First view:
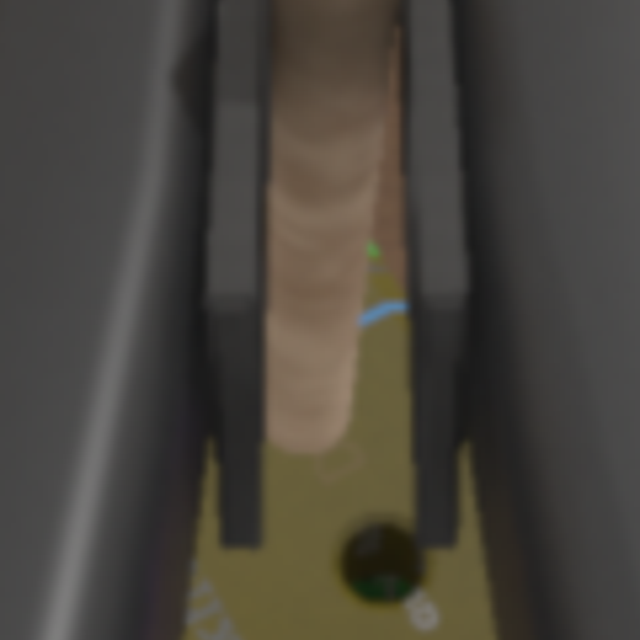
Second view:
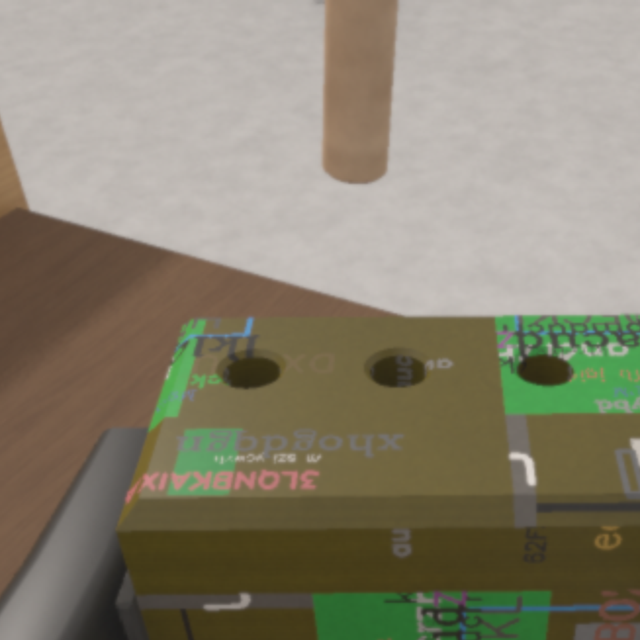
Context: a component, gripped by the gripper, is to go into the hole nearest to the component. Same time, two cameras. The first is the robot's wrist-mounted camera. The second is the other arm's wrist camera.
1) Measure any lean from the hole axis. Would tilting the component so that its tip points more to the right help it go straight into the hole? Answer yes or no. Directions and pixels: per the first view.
yes
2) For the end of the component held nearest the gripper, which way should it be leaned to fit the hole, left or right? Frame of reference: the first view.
left
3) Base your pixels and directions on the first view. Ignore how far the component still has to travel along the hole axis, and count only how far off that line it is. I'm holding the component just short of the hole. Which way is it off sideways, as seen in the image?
Left.
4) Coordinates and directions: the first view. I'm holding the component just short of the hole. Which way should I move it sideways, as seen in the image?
Right.
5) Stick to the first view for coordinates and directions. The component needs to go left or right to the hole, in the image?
Right
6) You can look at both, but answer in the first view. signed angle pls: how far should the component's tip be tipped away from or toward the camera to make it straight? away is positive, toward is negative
-5°
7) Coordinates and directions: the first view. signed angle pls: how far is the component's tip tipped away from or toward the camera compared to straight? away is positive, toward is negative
+5°
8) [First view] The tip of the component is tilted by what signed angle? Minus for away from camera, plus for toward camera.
-5°
